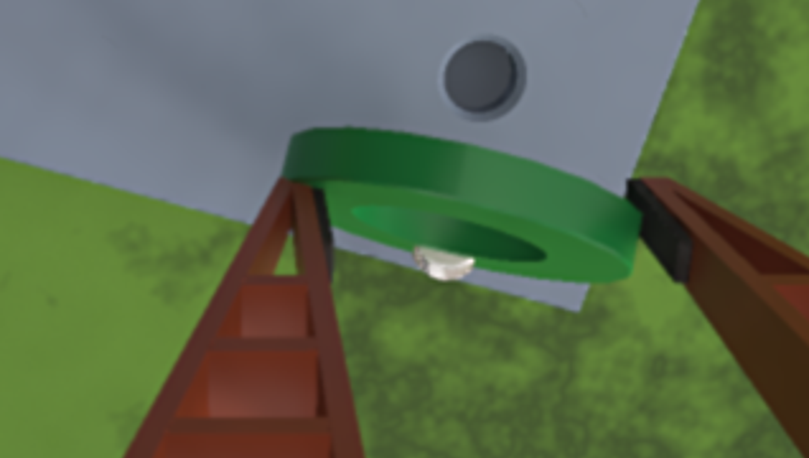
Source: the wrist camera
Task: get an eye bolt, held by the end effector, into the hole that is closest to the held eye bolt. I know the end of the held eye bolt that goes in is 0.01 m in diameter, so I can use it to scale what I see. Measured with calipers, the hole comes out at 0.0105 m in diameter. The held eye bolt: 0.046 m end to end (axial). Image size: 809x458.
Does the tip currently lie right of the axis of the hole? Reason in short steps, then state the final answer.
Tip at [445, 244], hole at [482, 78]
Gap along the axis ≈ 4.8 mm
Pushed straight in, it lands at [437, 232]
Its miss has a component of 39.1 px left
Scale that way ≈ 7.03 px/mm
Offset = 39.1 / 7.03 = 5.6 mm
Final answer: no
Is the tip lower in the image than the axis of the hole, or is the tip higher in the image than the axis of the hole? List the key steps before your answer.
Tip at [445, 244], hole at [482, 78]
Gap along the axis ≈ 4.8 mm
Pushed straight in, it lands at [437, 232]
Its miss has a component of 153.0 px down in the image
Scale that way ≈ 6.88 px/mm
Offset = 153.0 / 6.88 = 22.2 mm
Final answer: lower
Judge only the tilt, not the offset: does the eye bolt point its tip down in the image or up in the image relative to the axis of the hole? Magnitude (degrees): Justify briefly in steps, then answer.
Tip at [445, 244]
30 mm back along its center line: [455, 202]
If it were straight, that would be at [512, 340]
The difference has a component of 123.8 px up in the image
At about 8.3 px/mm, that's 123.8 / 8.3 = 14.9 mm
Its rear end leans asin(14.9 / 30) = 30° that way, so its tip points down in the image
Final answer: 30° down
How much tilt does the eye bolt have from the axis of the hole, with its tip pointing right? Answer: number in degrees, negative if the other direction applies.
+12
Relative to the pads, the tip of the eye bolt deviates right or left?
right
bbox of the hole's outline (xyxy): [445, 41, 519, 114]
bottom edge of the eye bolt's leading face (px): [444, 279]
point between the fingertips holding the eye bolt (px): [472, 196]
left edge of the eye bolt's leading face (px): [410, 246]
